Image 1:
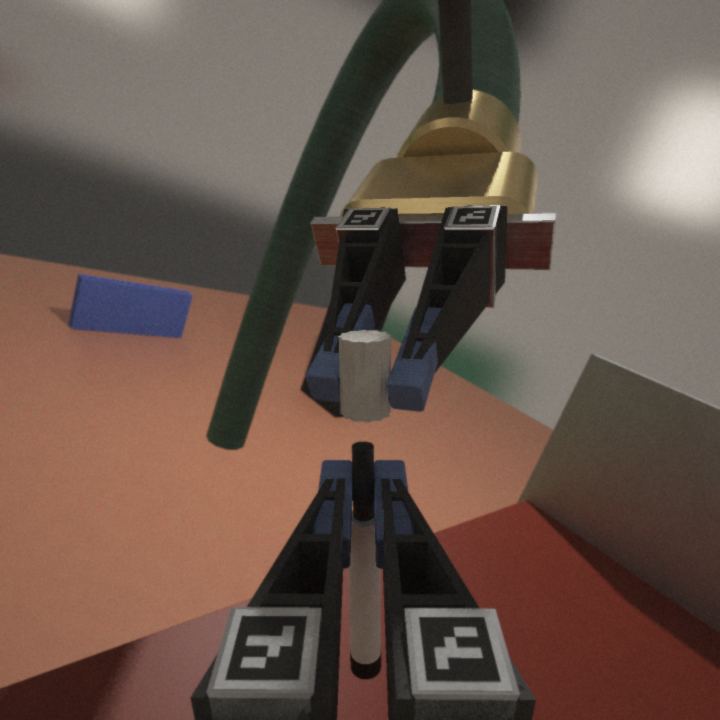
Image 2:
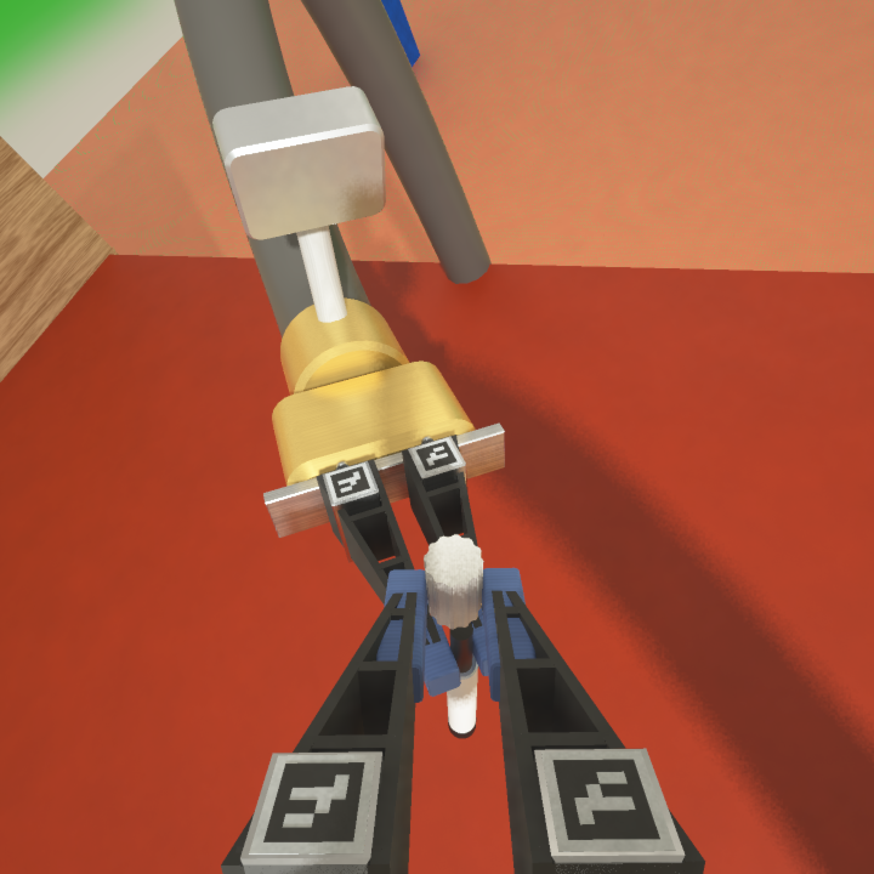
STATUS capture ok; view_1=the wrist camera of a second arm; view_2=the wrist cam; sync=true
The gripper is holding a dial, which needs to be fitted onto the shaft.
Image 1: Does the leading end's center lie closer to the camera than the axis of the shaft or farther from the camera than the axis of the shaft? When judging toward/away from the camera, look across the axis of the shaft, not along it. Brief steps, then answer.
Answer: Image 1: leading end at x=365, y=412, shaft at x=362, y=446
Image 2: leading end at x=454, y=603, shaft at x=461, y=629
Let g be the gap along the axis, d the offset away from image 1's camera, and s the offset to the right in image 1
s ≈ 1.0 mm
In image 1 it looks 9.6 mm out along the axis: 0.9 g + 0.44 d = 9.6
In image 2 it looks 6.5 mm out along the axis: 0.42 g - 0.85 d - 0.33 s = 6.5
Solving: g = 11.8 mm, d = -2.2 mm
Answer: Closer
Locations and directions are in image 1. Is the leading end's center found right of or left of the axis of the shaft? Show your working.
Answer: Leading end at x=365, y=412, shaft at x=362, y=446
Gap along the axis ≈ 11.8 mm
Pushed straight on, it lands at x=366, y=449
Its miss has a component of 3.4 px right
Scale that way ≈ 3.36 px/mm
Offset = 3.4 / 3.36 = 1.0 mm
Answer: Right
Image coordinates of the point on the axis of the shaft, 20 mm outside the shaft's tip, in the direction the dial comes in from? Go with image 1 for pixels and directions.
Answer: x=361, y=382
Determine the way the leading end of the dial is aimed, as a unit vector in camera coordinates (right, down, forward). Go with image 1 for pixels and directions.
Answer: [0.01, 0.96, 0.28]
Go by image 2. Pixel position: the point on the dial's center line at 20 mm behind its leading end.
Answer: x=453, y=565
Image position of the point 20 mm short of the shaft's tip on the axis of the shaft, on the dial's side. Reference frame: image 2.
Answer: x=461, y=595
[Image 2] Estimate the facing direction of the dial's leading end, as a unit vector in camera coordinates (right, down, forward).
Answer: [0.04, 0.67, 0.74]
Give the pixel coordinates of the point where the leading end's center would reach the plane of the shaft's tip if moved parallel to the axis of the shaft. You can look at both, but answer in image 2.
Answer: x=455, y=623
